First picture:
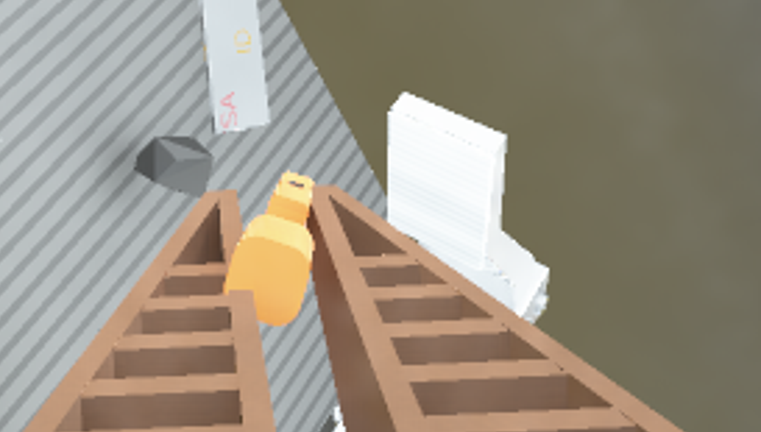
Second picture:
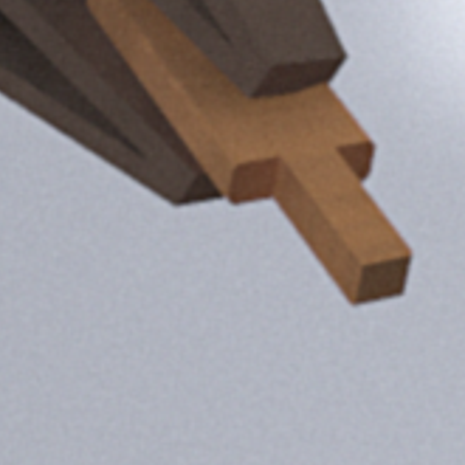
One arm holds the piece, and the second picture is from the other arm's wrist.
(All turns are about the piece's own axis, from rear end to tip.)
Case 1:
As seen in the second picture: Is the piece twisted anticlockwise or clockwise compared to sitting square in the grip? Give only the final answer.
Anticlockwise
